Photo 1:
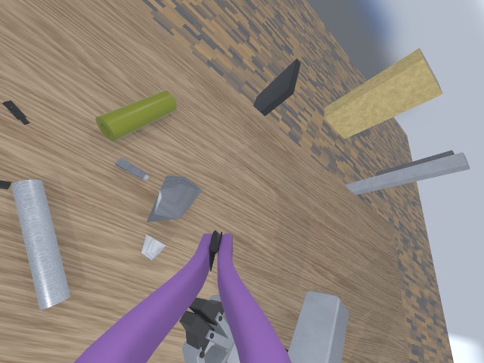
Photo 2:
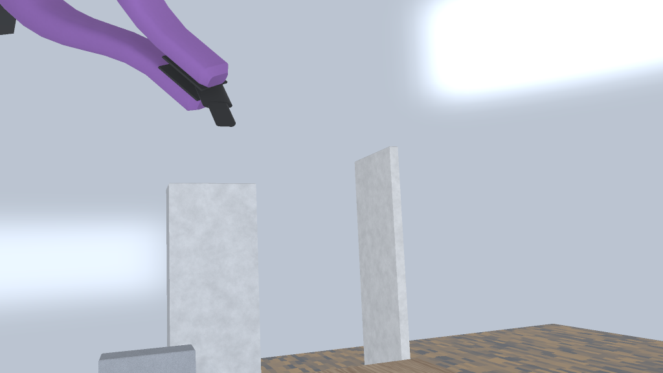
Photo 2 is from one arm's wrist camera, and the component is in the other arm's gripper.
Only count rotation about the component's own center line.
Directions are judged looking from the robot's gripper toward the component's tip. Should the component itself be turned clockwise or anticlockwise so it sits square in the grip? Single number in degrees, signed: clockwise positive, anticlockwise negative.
-7

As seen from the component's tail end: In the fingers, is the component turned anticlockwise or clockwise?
clockwise

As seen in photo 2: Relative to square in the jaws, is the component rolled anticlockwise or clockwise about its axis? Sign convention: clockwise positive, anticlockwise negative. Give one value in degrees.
-7
